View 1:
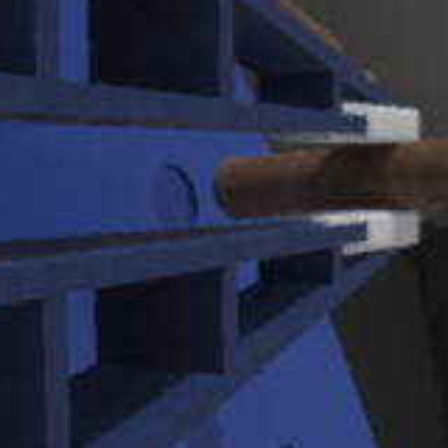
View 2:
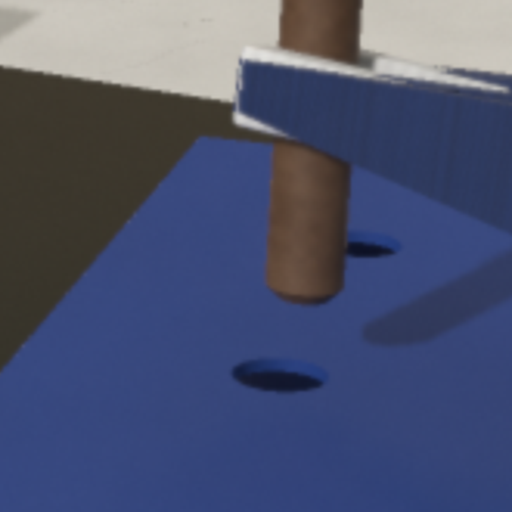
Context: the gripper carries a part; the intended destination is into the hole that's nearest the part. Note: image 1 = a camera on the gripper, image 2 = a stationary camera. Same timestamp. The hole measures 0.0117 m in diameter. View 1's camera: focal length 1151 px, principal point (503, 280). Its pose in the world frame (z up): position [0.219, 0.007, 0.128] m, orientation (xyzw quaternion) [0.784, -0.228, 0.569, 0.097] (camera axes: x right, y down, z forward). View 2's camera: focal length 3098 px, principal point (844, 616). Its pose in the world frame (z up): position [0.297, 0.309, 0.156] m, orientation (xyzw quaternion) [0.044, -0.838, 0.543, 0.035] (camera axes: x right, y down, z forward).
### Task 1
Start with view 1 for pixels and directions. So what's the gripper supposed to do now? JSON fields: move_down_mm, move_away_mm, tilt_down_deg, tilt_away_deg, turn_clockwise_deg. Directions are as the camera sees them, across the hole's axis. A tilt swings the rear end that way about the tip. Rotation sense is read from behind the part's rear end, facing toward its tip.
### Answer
{"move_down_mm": 0.5, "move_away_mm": 3.1, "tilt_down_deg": -3, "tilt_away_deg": 0, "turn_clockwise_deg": 0}
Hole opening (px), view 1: (176, 201)
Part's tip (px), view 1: (223, 190)
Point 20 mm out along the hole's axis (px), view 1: (288, 184)
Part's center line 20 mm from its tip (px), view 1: (343, 180)
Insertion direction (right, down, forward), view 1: [-0.94, 0.11, 0.33]
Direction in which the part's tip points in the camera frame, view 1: [-0.95, 0.05, 0.32]
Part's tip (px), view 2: (303, 298)
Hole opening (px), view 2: (280, 374)
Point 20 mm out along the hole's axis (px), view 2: (285, 217)
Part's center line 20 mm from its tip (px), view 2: (313, 133)
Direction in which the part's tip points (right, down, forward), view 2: [-0.12, 0.93, 0.35]
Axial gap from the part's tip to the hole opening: 10.7 mm
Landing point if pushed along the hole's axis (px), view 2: (300, 381)
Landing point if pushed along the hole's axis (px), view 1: (164, 199)
